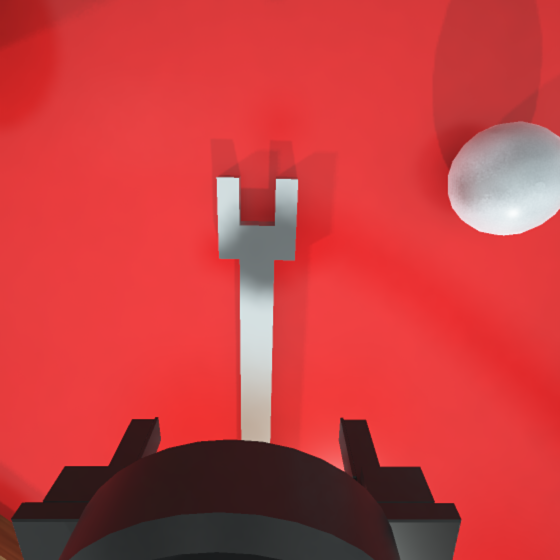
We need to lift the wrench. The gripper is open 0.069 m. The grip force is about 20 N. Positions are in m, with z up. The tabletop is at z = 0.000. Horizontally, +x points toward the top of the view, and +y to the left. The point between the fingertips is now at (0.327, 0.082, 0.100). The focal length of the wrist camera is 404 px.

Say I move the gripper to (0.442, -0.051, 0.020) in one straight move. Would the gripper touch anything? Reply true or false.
true

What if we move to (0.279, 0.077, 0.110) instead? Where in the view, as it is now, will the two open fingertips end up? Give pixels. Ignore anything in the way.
(176, 542) and (347, 542)

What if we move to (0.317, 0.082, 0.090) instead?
(169, 431) and (334, 432)

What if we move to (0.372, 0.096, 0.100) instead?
(103, 321) and (303, 322)

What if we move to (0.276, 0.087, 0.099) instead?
(160, 522) and (320, 522)

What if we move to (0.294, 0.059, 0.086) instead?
(225, 466) and (380, 467)

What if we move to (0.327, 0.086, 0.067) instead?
(170, 377) and (320, 378)

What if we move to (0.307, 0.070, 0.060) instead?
(210, 405) and (350, 405)
